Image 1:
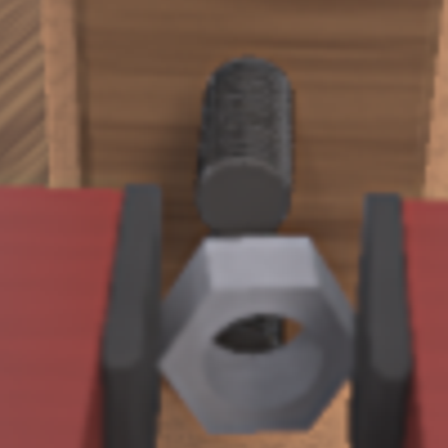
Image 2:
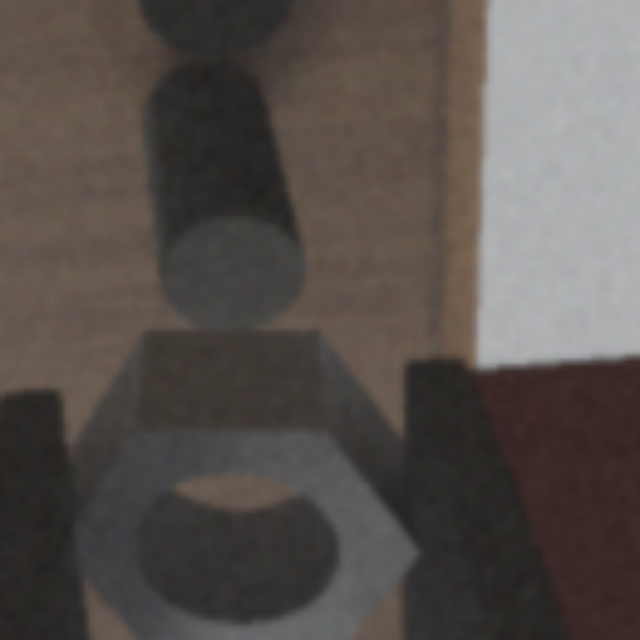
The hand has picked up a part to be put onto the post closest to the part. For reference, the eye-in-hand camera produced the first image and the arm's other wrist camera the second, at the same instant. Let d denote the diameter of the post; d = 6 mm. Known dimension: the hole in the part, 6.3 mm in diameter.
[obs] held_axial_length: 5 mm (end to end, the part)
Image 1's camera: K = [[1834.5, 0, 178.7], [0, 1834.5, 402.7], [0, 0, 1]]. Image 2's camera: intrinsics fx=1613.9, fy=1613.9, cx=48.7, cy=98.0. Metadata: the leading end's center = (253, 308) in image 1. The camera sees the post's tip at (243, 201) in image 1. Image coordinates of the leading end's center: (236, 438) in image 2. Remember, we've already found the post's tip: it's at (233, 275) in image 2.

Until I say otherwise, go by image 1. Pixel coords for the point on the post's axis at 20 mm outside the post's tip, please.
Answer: (232, 409)
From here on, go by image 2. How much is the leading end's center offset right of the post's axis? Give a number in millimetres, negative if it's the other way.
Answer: -0.8
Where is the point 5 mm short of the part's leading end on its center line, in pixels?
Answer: (235, 549)
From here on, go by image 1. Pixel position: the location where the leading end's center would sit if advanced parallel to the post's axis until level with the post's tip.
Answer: (257, 209)
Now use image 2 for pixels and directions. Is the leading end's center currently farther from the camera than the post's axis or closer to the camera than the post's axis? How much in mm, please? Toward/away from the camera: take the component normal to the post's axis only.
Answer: 0.6 mm closer
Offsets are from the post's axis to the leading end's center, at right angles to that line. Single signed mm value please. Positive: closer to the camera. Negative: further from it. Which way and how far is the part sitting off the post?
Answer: 0.6
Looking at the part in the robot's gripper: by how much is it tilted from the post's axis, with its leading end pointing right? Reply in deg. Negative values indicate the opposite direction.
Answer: 6
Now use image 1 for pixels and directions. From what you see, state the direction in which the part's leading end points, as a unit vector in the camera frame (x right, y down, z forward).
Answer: [-0.05, -0.60, 0.80]
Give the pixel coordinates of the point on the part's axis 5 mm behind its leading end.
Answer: (261, 361)
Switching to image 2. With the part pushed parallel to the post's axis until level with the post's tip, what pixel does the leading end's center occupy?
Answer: (209, 265)
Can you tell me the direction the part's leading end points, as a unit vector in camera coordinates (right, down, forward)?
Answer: [0.11, -0.50, 0.86]
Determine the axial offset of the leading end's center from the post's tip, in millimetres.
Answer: 10.3
